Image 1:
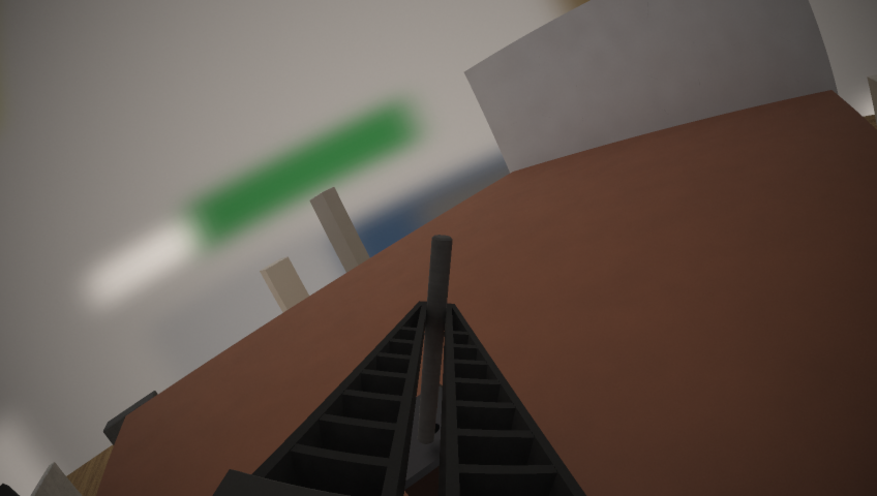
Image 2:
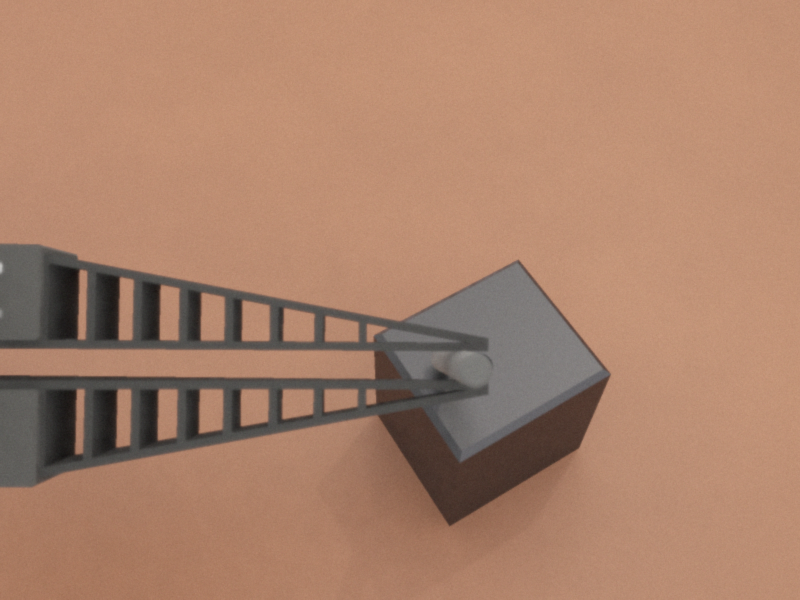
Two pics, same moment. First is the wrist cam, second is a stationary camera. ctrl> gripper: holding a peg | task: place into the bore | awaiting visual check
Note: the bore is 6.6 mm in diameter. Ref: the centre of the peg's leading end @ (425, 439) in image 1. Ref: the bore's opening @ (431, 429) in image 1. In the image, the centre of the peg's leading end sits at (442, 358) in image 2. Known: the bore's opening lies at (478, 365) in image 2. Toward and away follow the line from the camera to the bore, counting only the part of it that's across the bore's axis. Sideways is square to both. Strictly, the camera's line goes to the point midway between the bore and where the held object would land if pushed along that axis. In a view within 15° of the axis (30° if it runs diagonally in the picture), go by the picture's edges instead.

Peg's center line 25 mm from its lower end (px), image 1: (430, 380)
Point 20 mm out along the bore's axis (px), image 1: (406, 389)
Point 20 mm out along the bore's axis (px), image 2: (485, 325)
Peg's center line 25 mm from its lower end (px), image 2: (451, 362)
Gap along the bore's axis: 3 mm
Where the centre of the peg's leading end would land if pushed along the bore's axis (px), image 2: (442, 365)
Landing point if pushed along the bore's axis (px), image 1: (429, 445)
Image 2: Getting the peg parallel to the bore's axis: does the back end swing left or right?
Left
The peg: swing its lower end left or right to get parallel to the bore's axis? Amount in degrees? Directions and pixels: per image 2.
6 deg right
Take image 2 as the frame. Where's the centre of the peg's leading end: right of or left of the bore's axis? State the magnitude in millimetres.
9 mm left
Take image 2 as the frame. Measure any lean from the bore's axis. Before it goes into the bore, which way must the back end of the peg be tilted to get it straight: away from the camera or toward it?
The back end must be tilted 29° away from the camera.
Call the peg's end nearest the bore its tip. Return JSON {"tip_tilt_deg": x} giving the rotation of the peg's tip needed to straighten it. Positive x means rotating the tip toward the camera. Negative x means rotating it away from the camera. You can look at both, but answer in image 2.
{"tip_tilt_deg": 29}
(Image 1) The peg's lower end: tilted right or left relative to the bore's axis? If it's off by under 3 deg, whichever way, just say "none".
Left
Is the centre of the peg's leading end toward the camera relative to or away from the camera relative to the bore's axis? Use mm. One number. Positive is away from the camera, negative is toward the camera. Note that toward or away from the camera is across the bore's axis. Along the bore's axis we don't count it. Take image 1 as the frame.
-8
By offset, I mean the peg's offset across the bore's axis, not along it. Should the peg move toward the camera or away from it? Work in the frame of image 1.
away
